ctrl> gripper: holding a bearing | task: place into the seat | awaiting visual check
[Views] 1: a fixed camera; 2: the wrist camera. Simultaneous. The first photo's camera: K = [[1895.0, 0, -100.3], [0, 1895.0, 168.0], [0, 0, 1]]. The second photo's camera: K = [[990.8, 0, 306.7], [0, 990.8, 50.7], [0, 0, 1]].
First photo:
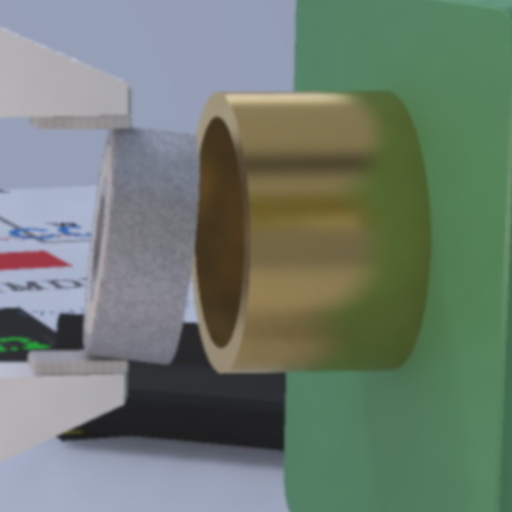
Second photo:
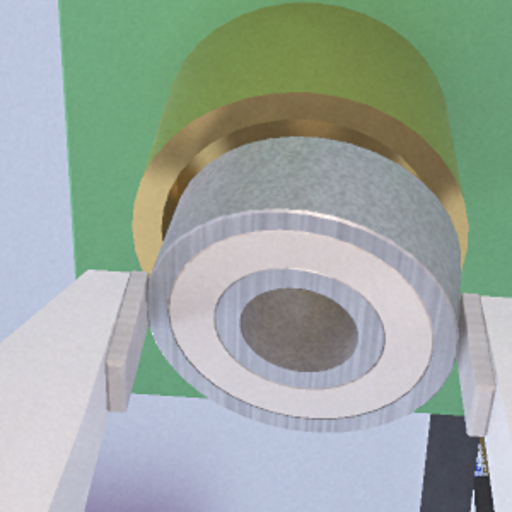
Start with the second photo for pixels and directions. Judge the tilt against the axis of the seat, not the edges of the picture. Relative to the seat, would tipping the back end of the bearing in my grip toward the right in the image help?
Yes

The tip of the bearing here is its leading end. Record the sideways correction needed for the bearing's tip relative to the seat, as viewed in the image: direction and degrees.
Left, 7°

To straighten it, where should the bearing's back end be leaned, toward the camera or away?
It should be leaned toward the camera.

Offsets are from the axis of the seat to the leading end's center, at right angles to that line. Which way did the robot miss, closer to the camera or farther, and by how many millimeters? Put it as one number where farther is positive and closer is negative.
-3 mm
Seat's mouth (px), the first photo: (217,232)
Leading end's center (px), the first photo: (180,248)
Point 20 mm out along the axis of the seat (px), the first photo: (109,233)
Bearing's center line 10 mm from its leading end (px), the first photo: (125,242)
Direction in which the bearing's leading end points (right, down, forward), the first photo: [0.99, 0.11, -0.04]
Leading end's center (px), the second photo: (314,252)
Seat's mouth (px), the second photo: (299,238)
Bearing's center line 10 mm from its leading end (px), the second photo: (304,303)
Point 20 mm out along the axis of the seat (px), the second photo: (293,330)
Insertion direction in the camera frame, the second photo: [0.03, -0.45, 0.89]
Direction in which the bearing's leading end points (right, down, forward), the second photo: [0.15, -0.53, 0.83]
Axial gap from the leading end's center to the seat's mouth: 8 mm
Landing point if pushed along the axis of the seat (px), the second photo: (316,221)
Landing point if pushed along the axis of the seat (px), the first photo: (221,248)
